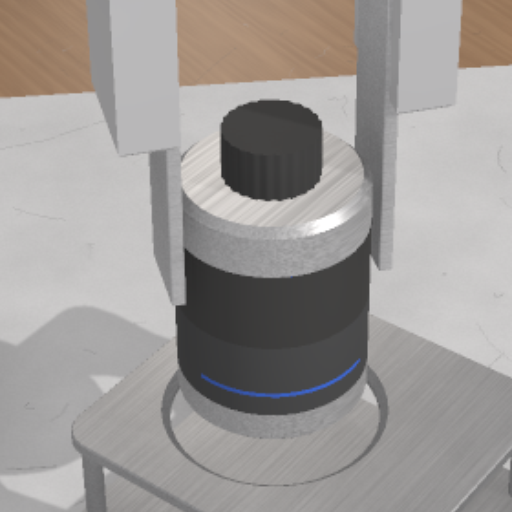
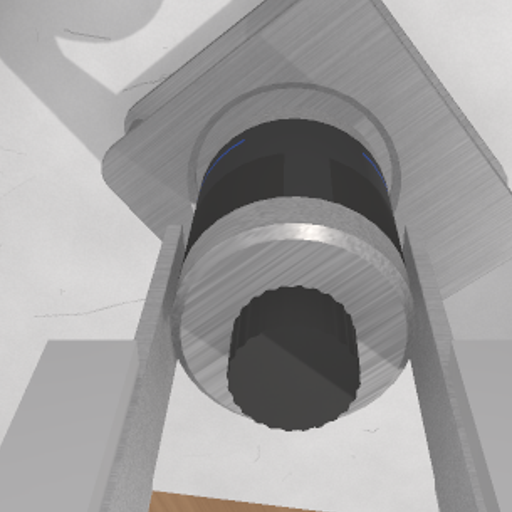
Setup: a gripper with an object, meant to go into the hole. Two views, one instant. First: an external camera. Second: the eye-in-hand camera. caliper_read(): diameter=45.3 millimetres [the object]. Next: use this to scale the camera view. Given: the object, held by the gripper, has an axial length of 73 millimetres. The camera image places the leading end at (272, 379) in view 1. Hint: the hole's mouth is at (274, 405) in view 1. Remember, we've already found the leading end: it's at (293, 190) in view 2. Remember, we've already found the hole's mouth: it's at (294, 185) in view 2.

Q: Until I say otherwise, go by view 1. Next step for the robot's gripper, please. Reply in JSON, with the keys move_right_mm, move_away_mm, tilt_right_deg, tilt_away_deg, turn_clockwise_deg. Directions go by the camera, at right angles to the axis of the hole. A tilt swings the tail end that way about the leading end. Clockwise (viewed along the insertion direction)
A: {"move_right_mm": 0.4, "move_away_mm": -1.6, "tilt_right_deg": 0, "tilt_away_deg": 0, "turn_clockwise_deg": 0}
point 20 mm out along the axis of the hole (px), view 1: (273, 341)
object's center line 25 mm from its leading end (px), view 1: (272, 298)
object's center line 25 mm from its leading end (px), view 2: (293, 240)
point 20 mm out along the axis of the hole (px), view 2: (293, 221)
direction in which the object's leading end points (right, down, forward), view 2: [0.00, -0.46, 0.89]
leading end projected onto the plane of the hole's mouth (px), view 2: (293, 179)
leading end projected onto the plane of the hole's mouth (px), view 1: (272, 401)
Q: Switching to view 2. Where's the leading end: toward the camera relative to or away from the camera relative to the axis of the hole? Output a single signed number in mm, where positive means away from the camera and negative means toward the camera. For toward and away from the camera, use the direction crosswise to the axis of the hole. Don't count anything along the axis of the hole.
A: -2
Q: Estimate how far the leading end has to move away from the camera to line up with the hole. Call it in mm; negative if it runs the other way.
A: 2
